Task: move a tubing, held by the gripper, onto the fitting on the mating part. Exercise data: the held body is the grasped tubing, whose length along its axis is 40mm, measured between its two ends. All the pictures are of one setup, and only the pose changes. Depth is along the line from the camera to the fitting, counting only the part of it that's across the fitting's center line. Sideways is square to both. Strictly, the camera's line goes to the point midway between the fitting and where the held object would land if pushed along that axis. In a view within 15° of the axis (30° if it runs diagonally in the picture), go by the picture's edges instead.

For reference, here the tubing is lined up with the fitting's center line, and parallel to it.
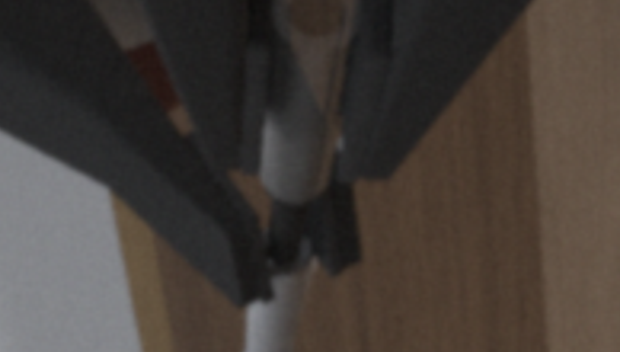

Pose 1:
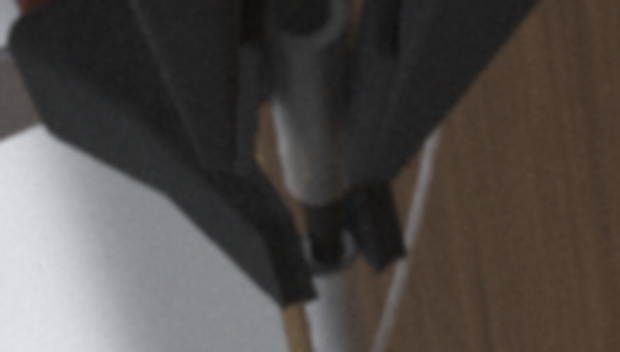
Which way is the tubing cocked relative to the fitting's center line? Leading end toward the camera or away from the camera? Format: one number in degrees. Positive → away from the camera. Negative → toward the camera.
0
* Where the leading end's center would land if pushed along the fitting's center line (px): (320, 190)

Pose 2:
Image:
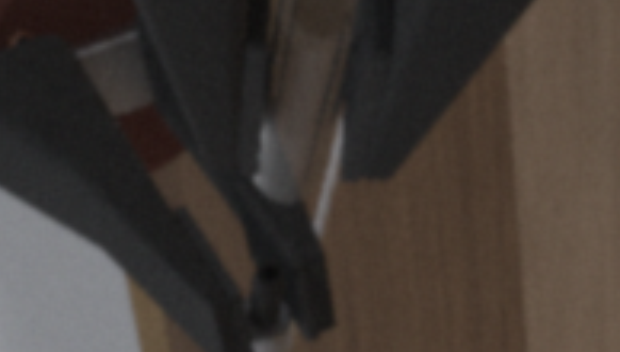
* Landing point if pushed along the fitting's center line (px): (277, 243)

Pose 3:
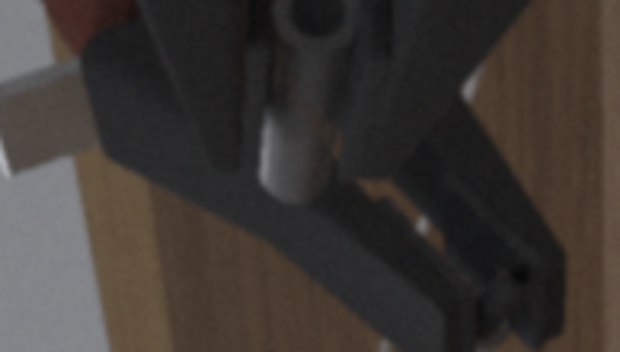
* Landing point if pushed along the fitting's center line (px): (292, 178)

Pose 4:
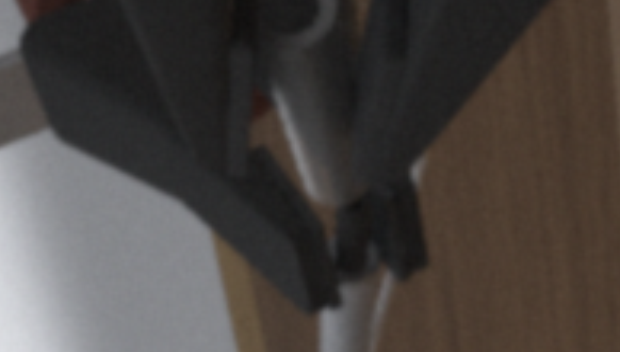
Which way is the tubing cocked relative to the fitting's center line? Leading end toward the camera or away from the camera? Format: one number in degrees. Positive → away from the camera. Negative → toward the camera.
-1
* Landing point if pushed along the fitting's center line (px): (337, 207)

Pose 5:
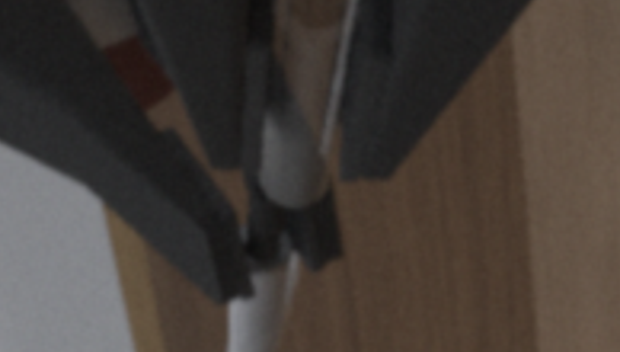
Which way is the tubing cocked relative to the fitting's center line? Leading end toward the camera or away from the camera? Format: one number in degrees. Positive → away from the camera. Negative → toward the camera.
-2
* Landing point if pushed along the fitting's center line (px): (292, 189)
